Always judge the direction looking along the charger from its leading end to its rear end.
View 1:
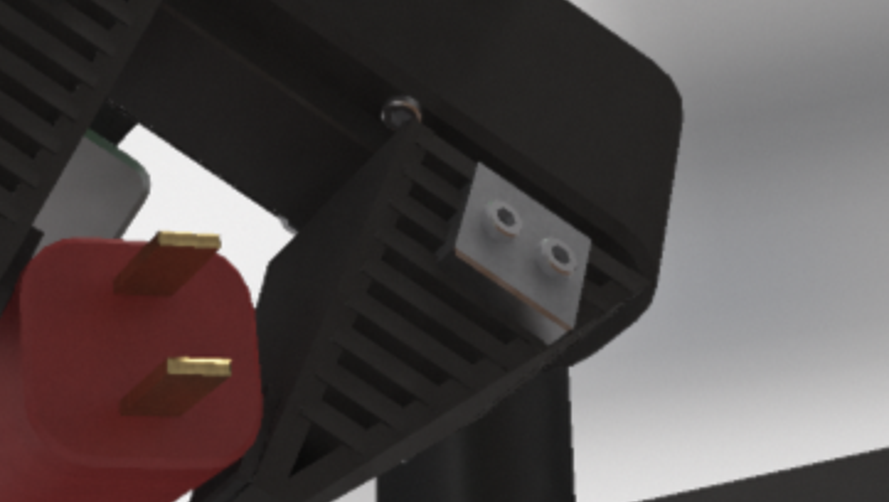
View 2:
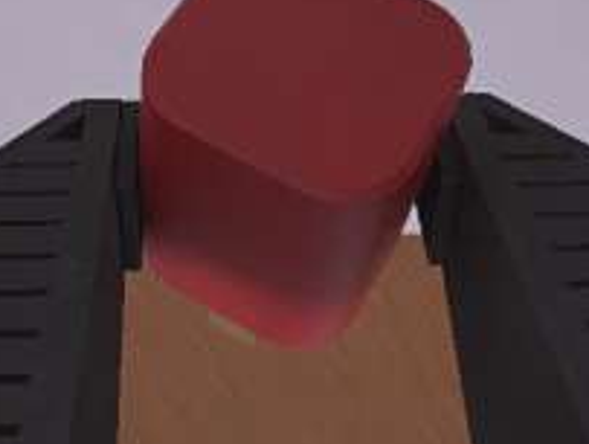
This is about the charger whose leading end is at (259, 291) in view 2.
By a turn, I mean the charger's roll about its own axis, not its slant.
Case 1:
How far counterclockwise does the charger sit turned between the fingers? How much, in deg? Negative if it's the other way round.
31
